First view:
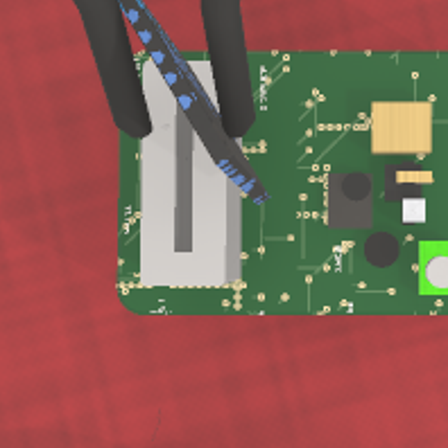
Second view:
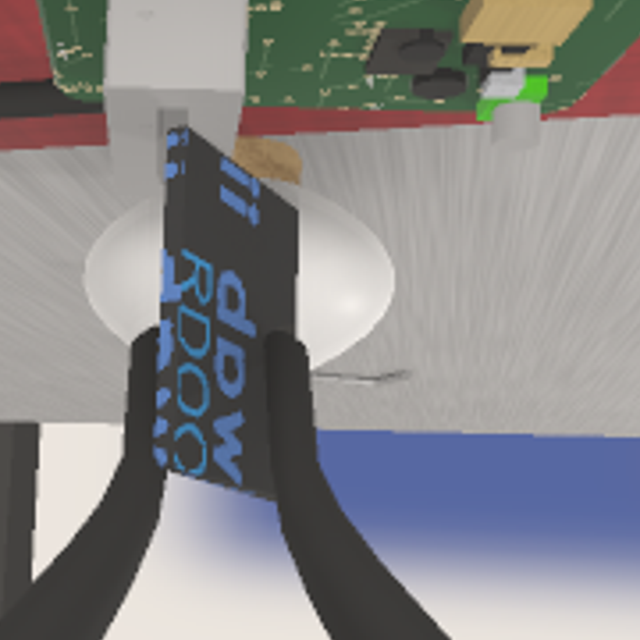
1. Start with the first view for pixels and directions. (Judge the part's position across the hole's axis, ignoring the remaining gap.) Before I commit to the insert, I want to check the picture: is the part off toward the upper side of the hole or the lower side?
It's off toward the upper side in the picture.
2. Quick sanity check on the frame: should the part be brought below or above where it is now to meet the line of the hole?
Below
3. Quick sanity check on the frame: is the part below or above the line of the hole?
Above
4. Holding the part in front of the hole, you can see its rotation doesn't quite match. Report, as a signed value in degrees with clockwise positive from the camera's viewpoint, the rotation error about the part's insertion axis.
-32 degrees
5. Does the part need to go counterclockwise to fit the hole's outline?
No
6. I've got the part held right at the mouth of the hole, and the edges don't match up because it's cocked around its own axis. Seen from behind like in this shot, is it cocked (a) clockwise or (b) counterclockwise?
b
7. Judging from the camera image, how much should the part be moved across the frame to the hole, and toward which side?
6.8 mm toward the left
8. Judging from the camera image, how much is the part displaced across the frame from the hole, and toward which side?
6.8 mm toward the right
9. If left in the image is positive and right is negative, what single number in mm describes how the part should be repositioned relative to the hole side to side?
+6.8 mm
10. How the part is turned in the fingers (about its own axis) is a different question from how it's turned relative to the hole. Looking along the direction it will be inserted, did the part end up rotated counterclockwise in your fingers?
Yes
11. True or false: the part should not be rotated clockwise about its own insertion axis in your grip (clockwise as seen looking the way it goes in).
False
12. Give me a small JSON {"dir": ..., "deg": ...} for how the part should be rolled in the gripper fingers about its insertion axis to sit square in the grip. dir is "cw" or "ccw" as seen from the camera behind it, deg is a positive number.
{"dir": "cw", "deg": 32}
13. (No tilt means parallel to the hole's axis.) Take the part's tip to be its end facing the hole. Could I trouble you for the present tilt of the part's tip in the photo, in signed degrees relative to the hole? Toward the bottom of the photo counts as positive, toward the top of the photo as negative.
+5°
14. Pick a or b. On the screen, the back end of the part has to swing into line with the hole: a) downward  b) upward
a
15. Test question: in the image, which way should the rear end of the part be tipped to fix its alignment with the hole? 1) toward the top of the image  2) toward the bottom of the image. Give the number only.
2
